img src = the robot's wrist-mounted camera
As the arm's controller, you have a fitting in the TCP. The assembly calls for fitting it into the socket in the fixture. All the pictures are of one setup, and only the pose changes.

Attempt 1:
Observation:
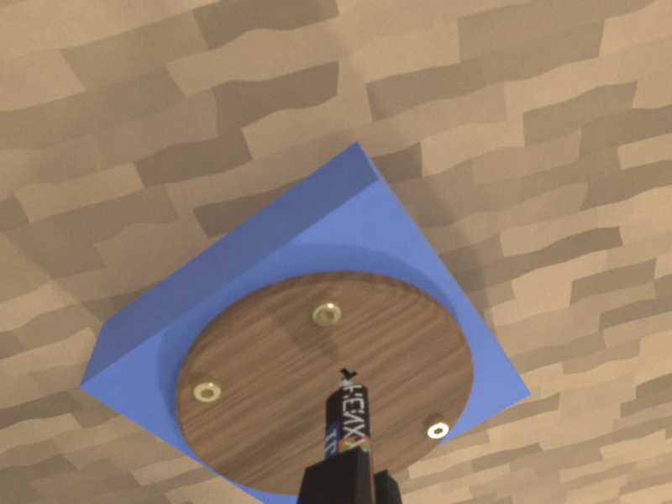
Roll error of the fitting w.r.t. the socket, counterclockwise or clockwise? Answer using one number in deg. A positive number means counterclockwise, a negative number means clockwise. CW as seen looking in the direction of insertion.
1
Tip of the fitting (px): (346, 381)

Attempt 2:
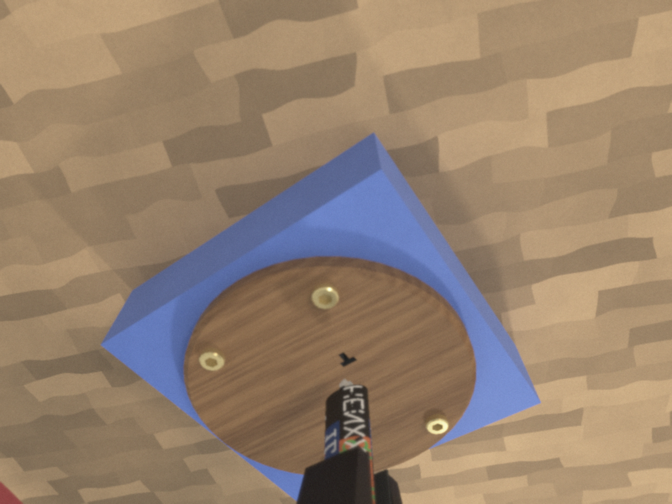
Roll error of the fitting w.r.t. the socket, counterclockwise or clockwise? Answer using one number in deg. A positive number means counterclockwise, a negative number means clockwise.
0
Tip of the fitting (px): (346, 381)

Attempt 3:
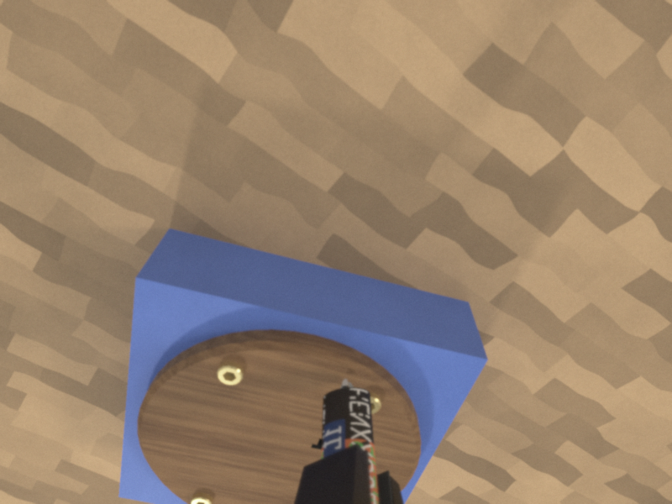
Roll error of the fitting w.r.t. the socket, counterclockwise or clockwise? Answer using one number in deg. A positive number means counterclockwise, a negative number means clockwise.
25
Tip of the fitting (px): (346, 381)

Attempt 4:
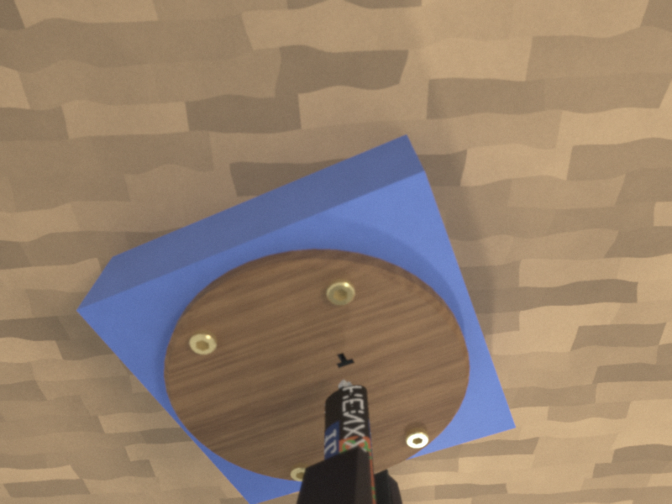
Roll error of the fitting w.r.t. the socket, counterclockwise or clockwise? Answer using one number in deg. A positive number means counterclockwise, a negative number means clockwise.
11
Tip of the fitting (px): (345, 382)

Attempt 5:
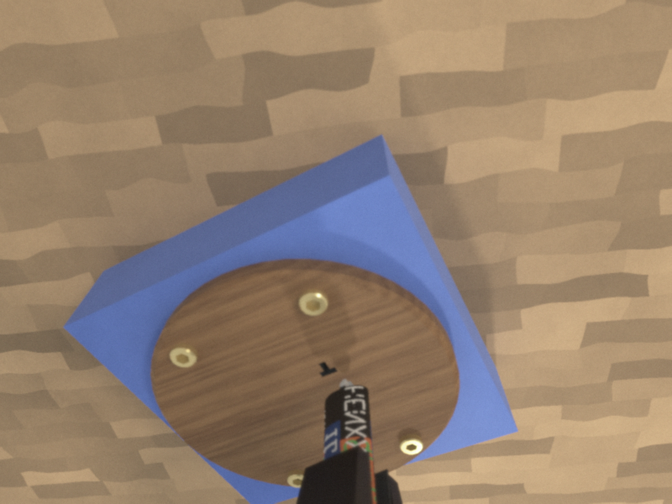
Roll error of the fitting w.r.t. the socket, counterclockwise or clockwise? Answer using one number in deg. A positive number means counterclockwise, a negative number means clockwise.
2
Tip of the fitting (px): (346, 381)

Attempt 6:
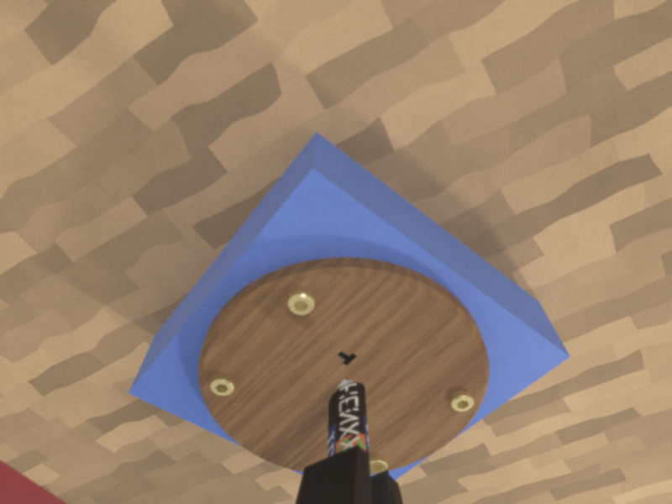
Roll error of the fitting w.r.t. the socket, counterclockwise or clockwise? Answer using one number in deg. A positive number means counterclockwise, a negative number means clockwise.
0
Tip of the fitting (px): (346, 381)
